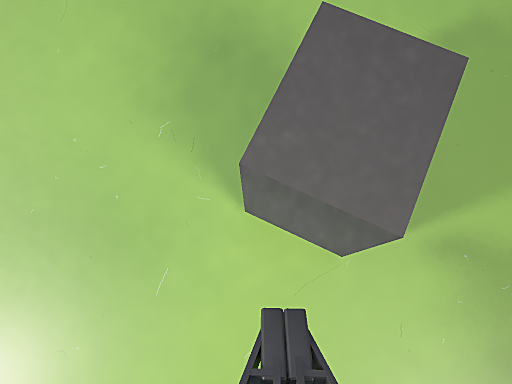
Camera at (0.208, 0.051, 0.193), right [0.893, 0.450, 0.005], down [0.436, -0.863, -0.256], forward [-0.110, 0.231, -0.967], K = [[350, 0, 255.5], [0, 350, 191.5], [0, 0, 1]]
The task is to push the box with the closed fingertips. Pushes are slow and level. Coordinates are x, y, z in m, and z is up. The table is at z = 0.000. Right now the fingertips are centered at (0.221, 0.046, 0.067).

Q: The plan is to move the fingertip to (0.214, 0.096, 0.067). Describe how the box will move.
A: It slides along with almost no turn.
